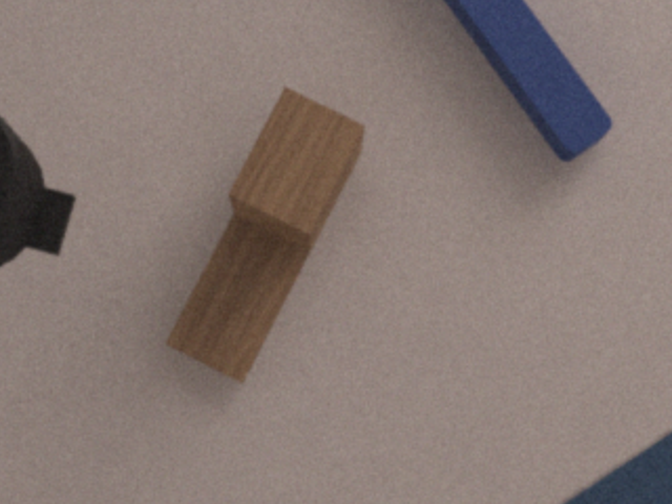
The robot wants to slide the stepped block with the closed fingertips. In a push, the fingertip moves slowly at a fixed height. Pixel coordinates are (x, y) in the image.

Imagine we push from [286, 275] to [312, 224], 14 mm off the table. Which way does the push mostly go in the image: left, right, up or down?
up

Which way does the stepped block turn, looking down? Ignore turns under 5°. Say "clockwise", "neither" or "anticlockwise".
anticlockwise
